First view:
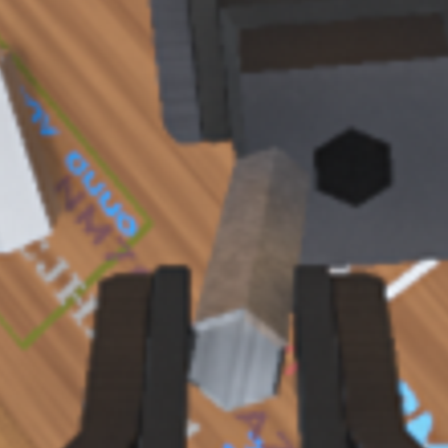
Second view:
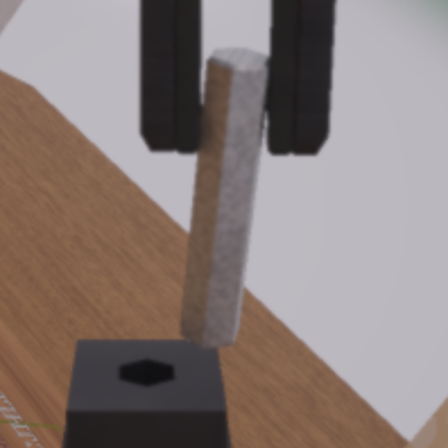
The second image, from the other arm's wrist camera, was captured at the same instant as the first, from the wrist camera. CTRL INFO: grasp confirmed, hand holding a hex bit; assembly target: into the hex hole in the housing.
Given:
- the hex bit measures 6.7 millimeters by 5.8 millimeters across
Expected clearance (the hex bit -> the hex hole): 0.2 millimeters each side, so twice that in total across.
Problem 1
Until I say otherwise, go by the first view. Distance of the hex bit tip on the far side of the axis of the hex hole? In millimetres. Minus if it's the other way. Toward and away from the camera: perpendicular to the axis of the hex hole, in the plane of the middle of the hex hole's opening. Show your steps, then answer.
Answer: The first view: tip at (269, 187), hex hole at (353, 167)
The second view: tip at (208, 334), hex hole at (146, 372)
Let g be the gap along the axis, d the offset away from the first view's camera, and s the offset to the right in the first view
s ≈ -6.6 mm
In the first view it looks 0.6 mm out along the axis: 0.45 g + 0.89 d + 0.04 s = 0.6
In the second view it looks 4.0 mm out along the axis: 0.9 g + 0.44 d = 4.0
Solving: g = 5.3 mm, d = -1.7 mm
Answer: -1.7
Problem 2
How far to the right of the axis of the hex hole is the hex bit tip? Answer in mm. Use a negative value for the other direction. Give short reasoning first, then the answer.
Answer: Tip at (269, 187), hex hole at (353, 167)
Gap along the axis ≈ 5.2 mm
Pushed straight in, it lands at (267, 155)
Its miss has a component of 84.5 px left
Scale that way ≈ 12.77 px/mm
Offset = 84.5 / 12.77 = 6.6 mm
Answer: -6.6
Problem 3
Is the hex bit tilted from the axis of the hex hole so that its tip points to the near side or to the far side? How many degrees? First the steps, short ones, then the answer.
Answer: Tip at (269, 187)
30 mm back along its center line: (236, 356)
If it were straight, that would be at (277, 420)
The difference has a component of 62.9 px to the near side
At about 14.64 px/mm, that's 62.9 / 14.64 = 4.3 mm
Its tail end leans asin(4.3 / 30) = 8° that way, so its tip points to the far side
Answer: Far side, 8°
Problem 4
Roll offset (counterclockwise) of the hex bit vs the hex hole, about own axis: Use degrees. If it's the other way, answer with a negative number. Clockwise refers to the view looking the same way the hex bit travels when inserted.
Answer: -15
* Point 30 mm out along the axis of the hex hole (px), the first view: (382, 385)
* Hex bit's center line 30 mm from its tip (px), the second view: (239, 65)
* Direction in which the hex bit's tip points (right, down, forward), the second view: [-0.07, 0.90, 0.42]
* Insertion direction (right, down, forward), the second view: [0.00, 0.96, 0.29]
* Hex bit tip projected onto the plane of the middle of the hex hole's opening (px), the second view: (207, 379)
